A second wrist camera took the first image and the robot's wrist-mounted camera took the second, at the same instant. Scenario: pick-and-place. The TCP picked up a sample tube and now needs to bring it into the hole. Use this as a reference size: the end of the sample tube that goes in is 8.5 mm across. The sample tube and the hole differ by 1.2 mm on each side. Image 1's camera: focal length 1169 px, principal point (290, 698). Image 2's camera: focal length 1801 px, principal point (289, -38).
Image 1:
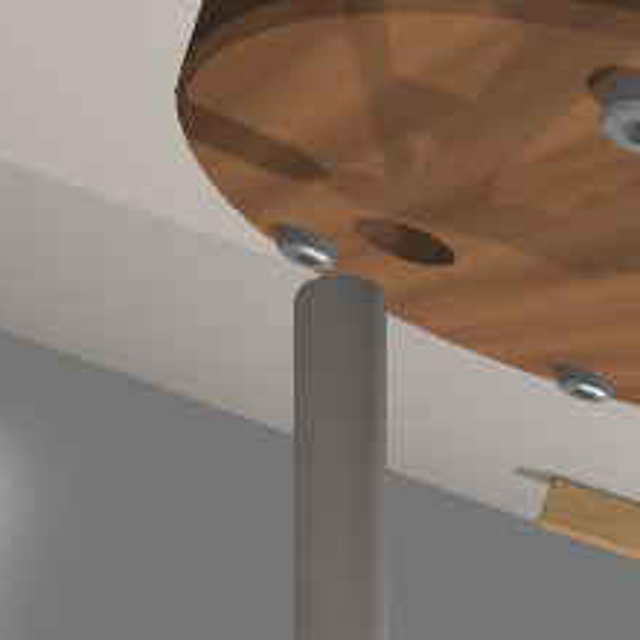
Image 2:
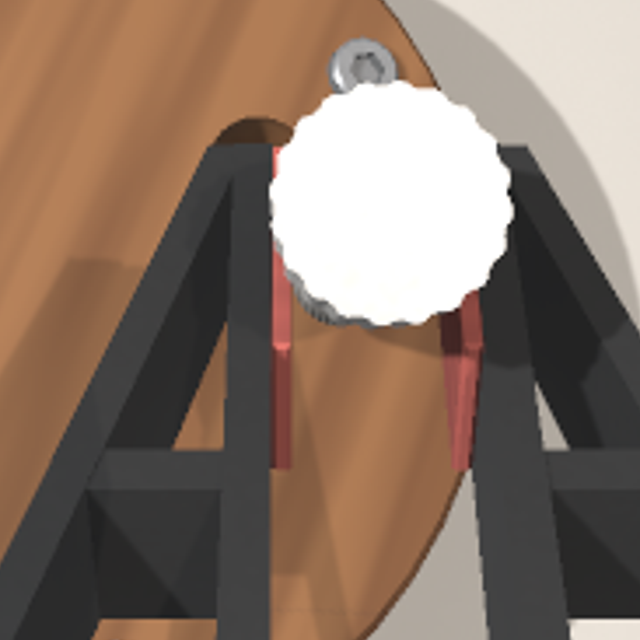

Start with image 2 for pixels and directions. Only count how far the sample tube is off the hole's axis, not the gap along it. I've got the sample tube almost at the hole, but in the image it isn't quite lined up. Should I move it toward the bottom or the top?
top

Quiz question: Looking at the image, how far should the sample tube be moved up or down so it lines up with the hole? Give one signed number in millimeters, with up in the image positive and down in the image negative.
+11 mm

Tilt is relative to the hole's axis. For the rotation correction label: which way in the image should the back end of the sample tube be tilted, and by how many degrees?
Right, 19°

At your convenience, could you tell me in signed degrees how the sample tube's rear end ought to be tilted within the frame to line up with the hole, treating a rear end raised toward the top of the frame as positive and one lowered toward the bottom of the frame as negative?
+9°

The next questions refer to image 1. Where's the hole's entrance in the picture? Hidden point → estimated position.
(403, 242)

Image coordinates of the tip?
(339, 292)

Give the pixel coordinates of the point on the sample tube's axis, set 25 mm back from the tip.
(340, 562)

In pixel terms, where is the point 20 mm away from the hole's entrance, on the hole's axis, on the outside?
(337, 434)

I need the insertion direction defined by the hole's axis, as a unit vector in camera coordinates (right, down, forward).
[0.33, -0.94, -0.08]

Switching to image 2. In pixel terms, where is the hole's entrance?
(262, 173)

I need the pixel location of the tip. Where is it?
(340, 276)

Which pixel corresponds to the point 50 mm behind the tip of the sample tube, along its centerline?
(364, 241)

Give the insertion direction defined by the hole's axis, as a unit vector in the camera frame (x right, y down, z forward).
[-0.33, 0.34, 0.88]

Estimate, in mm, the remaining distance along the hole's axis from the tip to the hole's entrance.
9 mm

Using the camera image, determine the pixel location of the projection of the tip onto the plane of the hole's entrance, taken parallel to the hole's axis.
(304, 295)

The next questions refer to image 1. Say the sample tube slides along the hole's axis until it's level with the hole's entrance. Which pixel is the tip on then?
(374, 191)

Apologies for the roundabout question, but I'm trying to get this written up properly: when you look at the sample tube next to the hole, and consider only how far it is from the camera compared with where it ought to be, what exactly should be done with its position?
Move it farther from the camera
